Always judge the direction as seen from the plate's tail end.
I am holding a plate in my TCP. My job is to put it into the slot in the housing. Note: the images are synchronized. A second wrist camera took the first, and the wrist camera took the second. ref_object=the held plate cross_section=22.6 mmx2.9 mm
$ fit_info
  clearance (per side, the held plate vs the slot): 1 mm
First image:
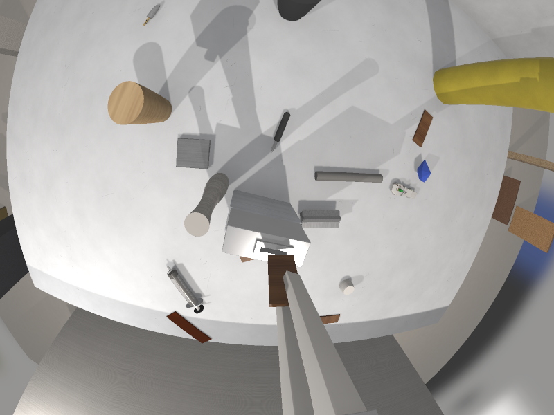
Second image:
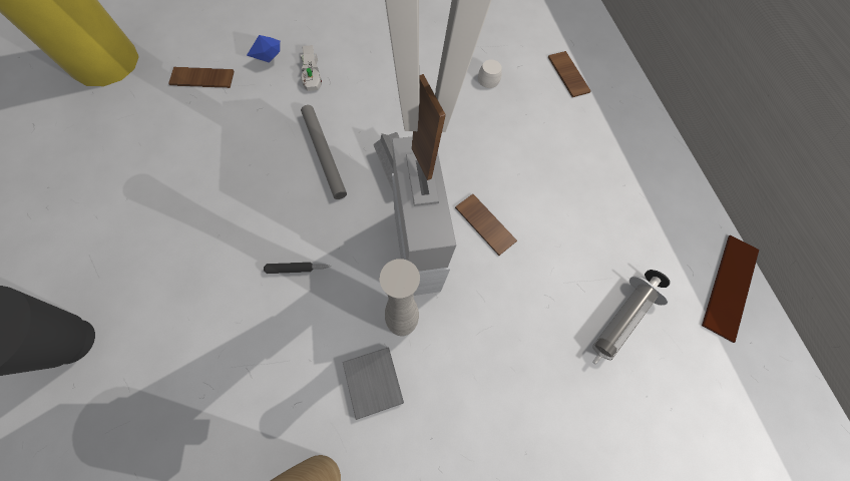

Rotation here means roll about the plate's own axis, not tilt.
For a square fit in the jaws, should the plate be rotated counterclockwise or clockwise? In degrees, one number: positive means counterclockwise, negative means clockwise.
-25

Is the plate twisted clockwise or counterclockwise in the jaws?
Counterclockwise
